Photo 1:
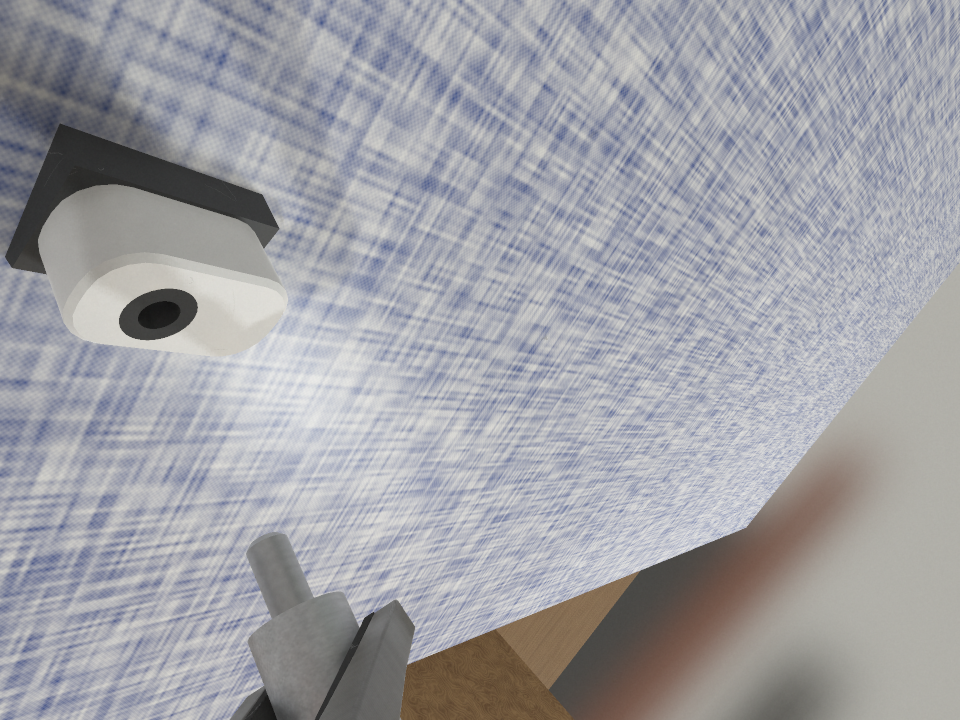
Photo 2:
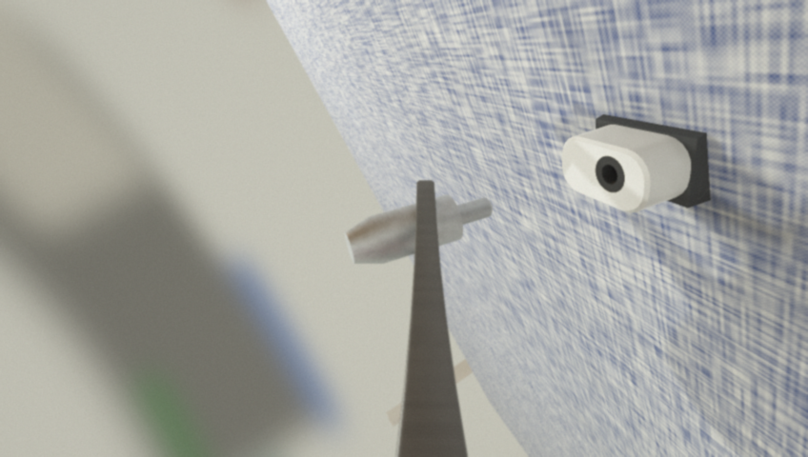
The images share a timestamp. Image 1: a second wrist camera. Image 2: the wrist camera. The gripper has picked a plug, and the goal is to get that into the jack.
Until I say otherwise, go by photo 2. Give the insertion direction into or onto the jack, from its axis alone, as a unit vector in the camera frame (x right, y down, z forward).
[0.92, -0.32, 0.24]
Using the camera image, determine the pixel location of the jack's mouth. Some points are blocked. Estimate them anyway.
(609, 174)
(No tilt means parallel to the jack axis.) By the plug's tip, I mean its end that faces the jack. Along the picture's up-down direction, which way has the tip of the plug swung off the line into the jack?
Downward
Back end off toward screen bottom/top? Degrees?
Toward screen top, 2.3°
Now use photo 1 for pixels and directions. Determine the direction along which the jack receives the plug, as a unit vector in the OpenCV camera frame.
[-0.50, -0.76, 0.42]
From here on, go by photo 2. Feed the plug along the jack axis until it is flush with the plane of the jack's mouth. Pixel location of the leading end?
(602, 167)
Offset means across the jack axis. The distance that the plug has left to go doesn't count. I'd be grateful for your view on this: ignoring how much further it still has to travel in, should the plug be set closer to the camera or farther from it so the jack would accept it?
closer
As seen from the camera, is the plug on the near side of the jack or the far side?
far
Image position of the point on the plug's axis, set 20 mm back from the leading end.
(420, 226)
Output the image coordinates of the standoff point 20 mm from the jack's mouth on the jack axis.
(551, 195)
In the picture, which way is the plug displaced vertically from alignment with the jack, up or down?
Up
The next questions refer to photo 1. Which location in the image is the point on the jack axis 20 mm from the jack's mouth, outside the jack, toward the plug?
(205, 422)
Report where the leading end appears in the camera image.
(264, 539)
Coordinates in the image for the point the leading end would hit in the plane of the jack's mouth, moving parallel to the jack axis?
(171, 324)
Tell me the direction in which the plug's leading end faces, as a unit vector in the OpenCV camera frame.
[-0.48, -0.78, 0.39]
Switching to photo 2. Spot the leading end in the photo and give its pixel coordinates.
(489, 206)
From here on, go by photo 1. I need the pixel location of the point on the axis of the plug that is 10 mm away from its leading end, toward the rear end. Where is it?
(294, 610)
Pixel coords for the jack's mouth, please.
(159, 315)
